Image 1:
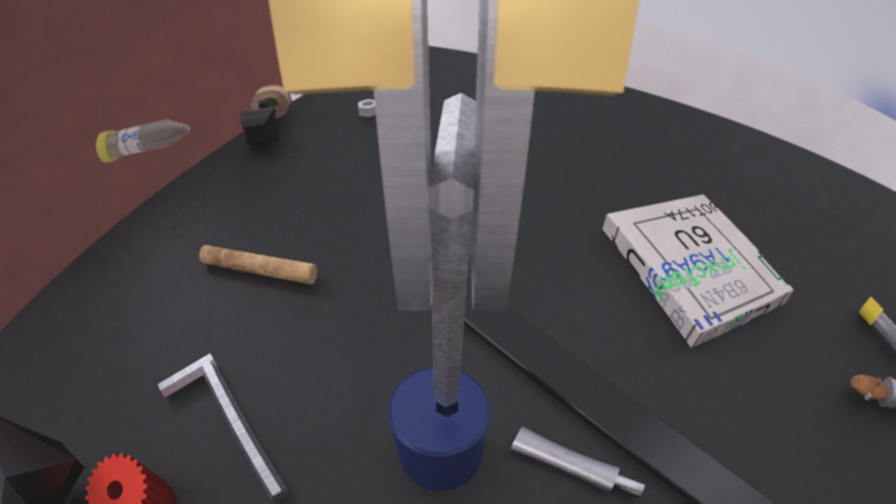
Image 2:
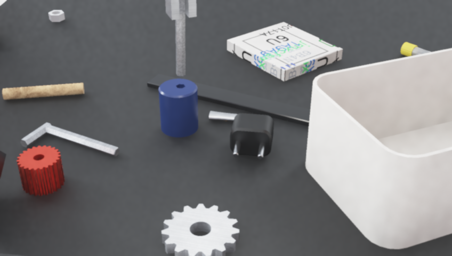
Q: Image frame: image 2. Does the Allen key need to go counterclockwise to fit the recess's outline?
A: Yes

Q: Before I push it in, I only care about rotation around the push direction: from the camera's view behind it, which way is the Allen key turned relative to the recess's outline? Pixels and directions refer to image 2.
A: Clockwise

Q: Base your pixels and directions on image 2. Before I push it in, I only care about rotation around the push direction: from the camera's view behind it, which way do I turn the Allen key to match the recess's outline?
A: Counterclockwise

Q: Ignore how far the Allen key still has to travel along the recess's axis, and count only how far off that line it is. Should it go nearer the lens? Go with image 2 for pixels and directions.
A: No

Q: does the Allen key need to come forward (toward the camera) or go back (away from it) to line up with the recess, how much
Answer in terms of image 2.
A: back, 2.8 mm

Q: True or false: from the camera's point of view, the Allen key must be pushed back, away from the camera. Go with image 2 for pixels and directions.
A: True
